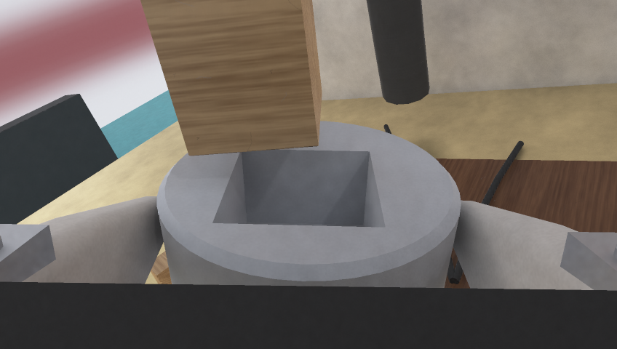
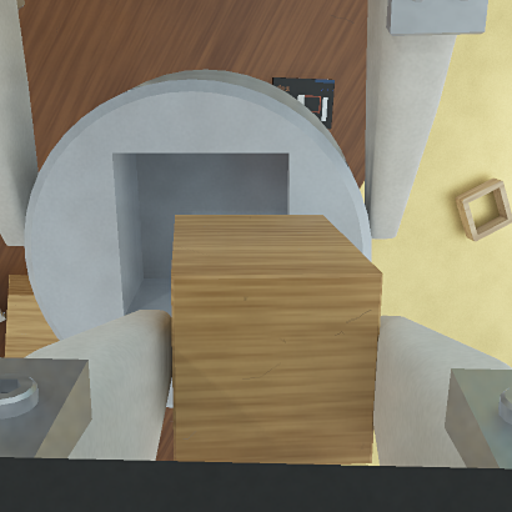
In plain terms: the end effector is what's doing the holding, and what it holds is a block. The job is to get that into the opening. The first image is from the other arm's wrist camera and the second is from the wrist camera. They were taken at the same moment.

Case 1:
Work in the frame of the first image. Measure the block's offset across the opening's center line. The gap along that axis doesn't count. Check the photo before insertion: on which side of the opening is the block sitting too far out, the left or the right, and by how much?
The left, 10 mm
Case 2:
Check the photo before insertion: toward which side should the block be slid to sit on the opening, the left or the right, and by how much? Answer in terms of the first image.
The right, 10 mm
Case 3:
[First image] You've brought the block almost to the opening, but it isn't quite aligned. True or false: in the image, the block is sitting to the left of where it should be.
True
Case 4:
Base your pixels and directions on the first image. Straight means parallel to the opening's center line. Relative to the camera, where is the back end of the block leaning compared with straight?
Toward the camera
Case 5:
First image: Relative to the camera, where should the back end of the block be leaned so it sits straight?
Away from the camera
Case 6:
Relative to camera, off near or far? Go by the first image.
Far
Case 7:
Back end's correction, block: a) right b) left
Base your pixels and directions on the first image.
a
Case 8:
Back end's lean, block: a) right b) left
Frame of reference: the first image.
b
